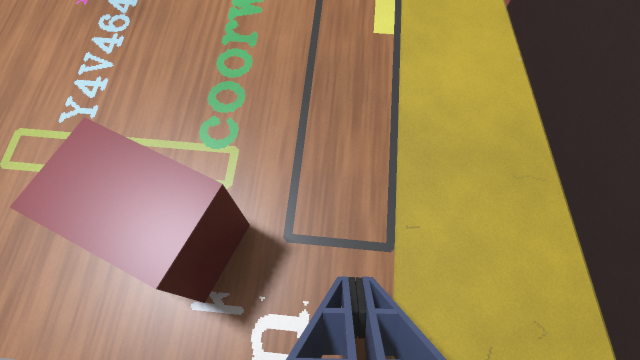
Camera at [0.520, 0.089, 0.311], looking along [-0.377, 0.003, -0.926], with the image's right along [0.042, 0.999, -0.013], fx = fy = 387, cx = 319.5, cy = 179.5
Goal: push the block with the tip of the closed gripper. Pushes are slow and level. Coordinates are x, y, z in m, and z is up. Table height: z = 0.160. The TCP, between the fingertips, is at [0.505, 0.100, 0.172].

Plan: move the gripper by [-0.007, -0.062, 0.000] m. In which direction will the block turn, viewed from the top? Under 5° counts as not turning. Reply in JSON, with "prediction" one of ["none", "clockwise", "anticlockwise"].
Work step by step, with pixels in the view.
The push goes from [354, 289] to [177, 277].
In the view, it goes mostly left.
The center of mass is at [149, 217]. Projected to the push's height, it's at [161, 225].
The push's line passes below the center of mass.
Pushing left, below the center of mass, turns it clockwise.
Answer: {"prediction": "clockwise"}
